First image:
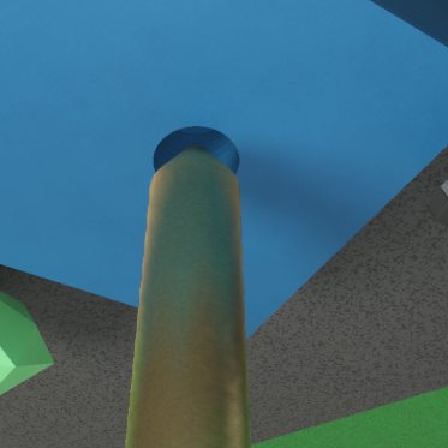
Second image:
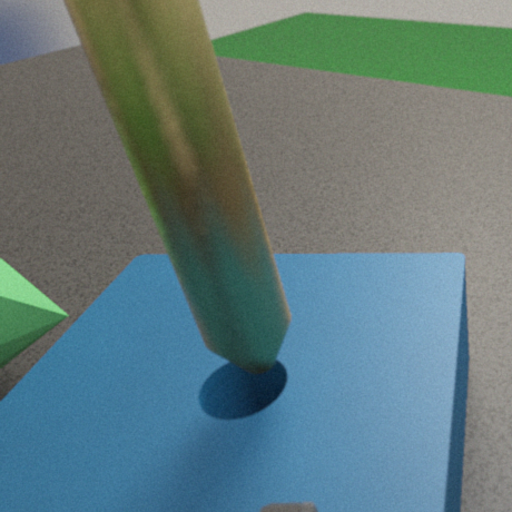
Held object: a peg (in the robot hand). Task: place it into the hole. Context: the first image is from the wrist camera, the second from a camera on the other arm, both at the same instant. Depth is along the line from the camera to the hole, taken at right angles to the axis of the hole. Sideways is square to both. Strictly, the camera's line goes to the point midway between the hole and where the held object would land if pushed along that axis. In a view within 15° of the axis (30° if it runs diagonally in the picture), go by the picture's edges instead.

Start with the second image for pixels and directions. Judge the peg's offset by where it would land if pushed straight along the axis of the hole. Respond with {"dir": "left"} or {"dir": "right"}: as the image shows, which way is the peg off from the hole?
{"dir": "right"}
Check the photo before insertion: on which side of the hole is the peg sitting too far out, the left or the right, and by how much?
The right, 5.8 mm
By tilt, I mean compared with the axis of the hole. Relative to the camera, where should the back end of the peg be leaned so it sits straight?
Toward the camera
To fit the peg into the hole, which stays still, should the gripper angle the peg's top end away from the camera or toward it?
Angle the top end 1.5 degrees toward the camera.
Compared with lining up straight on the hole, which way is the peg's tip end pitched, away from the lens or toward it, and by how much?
Toward the lens, 1.5°
